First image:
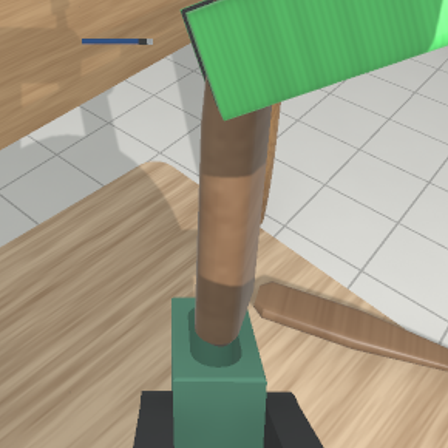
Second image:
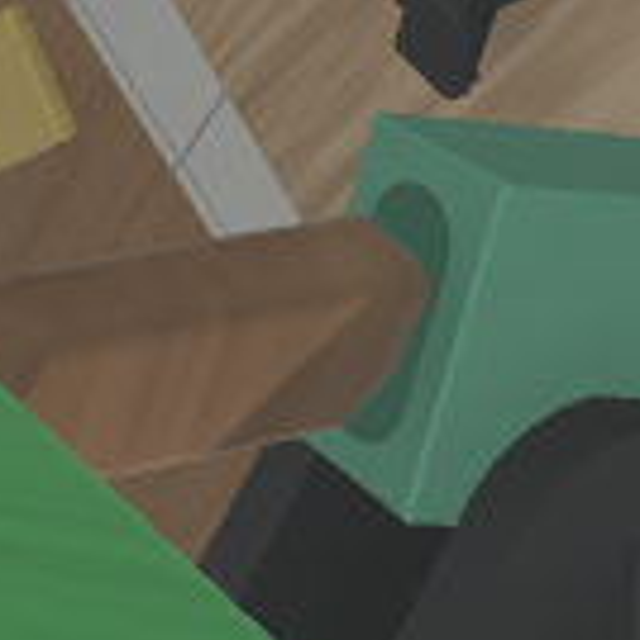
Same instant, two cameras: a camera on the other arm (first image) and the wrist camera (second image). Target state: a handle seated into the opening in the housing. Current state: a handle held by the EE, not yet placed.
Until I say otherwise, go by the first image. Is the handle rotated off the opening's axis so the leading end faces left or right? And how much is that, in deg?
1 degree left

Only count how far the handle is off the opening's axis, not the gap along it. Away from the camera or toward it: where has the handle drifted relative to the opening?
Away from it

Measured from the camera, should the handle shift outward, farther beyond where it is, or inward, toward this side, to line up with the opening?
Inward

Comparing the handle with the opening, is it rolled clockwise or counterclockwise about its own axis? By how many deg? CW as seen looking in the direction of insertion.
20 degrees clockwise

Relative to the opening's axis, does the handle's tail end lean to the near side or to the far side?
Near side

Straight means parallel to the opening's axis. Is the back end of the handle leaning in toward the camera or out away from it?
toward

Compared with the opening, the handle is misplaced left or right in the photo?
Right

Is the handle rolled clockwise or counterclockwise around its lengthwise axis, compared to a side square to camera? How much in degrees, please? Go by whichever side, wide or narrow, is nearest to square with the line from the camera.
12 degrees clockwise

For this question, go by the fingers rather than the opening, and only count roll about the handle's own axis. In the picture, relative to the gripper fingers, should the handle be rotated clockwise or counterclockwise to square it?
It should be rotated counterclockwise.
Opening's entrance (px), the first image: (213, 332)
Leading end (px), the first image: (224, 323)
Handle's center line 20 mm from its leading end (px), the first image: (231, 223)
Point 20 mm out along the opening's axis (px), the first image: (216, 218)
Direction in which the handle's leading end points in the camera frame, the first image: [0.01, 0.87, 0.50]
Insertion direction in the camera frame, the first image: [0.01, 0.96, 0.29]
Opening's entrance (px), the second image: (387, 312)
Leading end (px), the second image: (392, 313)
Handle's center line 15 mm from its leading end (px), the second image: (190, 353)
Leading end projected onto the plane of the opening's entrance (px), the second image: (407, 314)
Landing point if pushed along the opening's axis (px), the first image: (224, 330)

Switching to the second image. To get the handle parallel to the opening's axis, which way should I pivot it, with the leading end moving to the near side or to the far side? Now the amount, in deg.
5 degrees to the far side

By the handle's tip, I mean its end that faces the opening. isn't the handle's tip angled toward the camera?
yes
